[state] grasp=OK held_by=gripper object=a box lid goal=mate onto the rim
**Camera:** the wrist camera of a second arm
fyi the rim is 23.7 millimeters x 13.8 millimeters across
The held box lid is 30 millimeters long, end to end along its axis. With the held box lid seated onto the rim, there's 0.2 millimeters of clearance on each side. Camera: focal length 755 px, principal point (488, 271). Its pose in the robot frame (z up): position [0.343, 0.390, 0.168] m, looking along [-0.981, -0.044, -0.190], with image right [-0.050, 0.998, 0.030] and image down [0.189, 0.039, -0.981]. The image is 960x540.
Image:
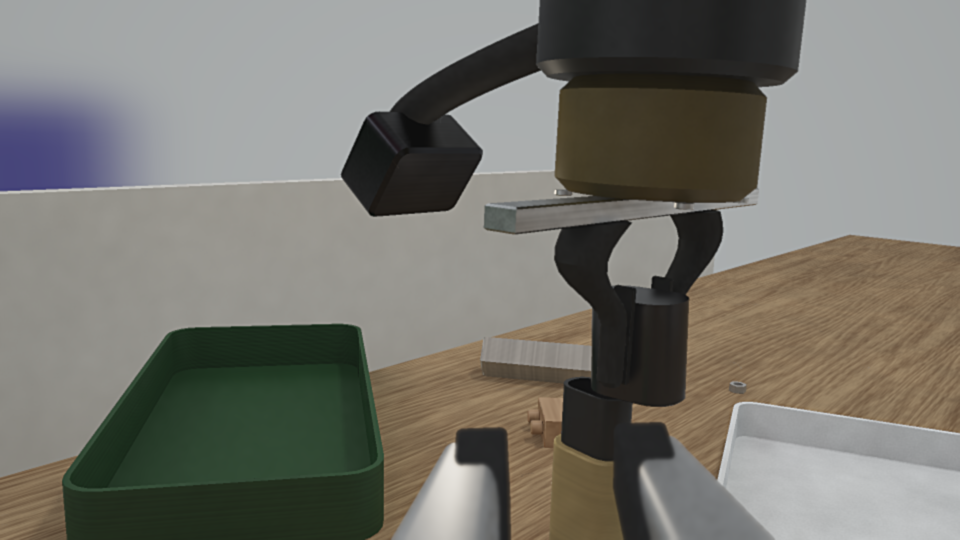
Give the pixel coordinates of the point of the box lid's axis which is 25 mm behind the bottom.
(639, 310)
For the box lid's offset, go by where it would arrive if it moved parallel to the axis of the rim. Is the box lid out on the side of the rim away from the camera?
No
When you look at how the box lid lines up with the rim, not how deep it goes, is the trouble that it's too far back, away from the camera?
No
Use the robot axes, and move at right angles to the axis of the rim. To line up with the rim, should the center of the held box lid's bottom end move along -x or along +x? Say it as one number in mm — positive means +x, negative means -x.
-10.3
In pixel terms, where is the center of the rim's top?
(597, 388)
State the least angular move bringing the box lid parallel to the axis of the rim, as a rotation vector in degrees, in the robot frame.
[-2, 0, 0]
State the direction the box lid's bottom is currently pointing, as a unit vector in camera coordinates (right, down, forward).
[0.01, 0.98, 0.20]
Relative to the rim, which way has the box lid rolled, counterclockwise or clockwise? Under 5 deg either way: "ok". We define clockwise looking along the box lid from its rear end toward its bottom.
counterclockwise
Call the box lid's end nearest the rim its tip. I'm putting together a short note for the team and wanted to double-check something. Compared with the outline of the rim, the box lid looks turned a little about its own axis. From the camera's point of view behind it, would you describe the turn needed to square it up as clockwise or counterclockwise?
Clockwise
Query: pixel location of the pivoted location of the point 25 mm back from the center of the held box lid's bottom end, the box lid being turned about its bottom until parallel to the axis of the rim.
(643, 310)
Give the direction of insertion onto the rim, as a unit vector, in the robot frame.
[0.00, 0.00, -1.00]
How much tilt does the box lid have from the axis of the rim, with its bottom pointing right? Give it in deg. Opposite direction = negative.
2
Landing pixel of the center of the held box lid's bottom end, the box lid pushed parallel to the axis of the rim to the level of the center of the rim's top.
(636, 401)
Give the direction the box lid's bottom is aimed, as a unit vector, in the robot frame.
[-0.01, 0.04, -1.00]
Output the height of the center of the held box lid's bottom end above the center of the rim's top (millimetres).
3.1 mm
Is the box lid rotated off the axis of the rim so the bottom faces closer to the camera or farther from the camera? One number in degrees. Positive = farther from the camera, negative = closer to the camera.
1
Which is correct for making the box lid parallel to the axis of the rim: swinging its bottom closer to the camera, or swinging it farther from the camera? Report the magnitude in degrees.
closer, 1 deg
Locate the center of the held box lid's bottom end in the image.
(637, 391)
